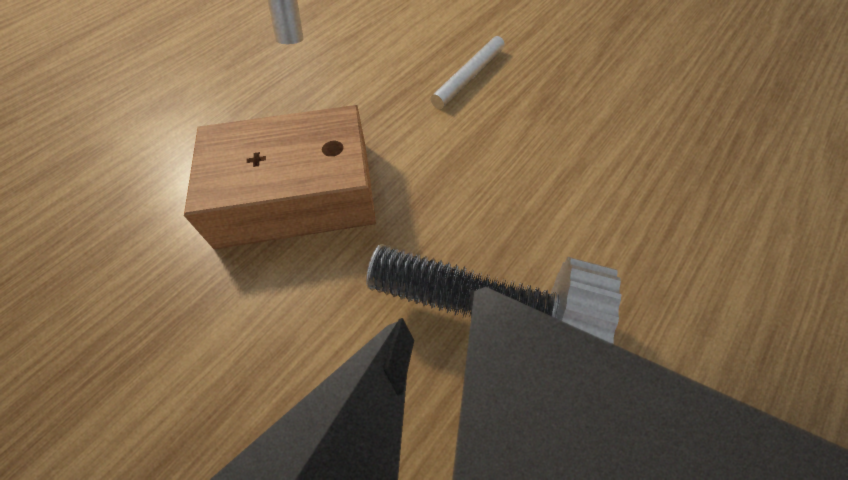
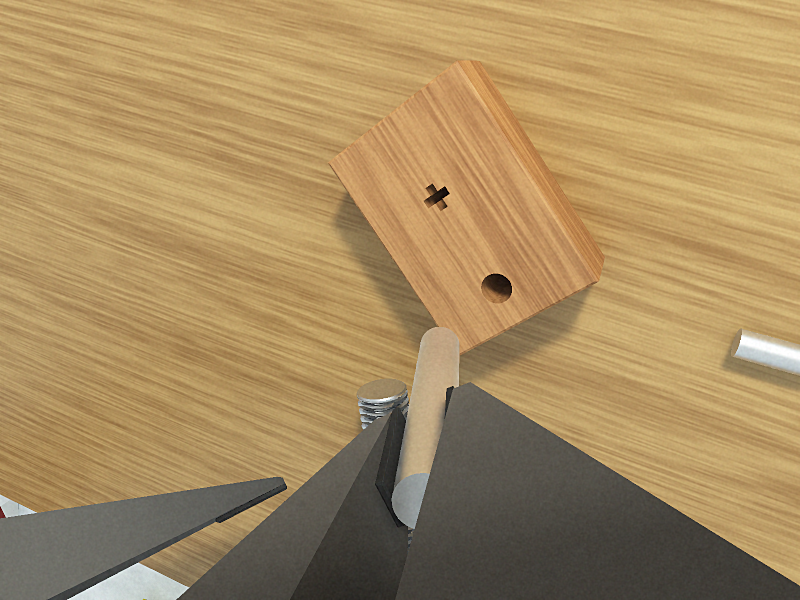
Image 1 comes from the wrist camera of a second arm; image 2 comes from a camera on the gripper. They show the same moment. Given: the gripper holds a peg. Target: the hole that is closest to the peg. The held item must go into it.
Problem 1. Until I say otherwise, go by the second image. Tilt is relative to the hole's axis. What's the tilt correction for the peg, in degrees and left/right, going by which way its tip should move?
15° right
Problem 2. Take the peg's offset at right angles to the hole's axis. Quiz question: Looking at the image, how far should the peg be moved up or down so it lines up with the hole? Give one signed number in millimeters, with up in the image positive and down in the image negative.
-2 mm
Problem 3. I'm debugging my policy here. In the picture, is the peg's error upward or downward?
Upward
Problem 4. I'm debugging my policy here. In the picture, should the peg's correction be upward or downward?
Downward
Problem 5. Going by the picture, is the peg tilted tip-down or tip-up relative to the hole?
tip-down
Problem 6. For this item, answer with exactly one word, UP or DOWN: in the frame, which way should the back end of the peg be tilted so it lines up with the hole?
DOWN
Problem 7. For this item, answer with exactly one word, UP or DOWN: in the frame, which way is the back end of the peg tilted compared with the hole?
UP
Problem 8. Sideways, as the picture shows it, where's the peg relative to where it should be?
Too far left
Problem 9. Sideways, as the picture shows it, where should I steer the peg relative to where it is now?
Further right
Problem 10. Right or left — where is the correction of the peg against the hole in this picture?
Right
